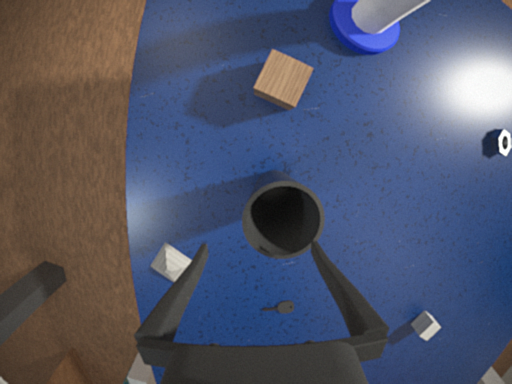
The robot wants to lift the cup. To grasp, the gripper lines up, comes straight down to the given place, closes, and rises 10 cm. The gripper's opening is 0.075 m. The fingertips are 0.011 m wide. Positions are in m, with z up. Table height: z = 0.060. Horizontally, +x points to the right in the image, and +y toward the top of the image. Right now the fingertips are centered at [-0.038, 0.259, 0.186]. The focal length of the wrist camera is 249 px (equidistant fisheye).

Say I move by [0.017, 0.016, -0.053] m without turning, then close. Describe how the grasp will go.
It's held firmly, and lifts cleanly.

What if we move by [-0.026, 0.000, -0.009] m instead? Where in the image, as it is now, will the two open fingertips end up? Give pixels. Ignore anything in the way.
[177, 243] and [274, 242]

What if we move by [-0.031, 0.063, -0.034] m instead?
[175, 158] and [268, 154]
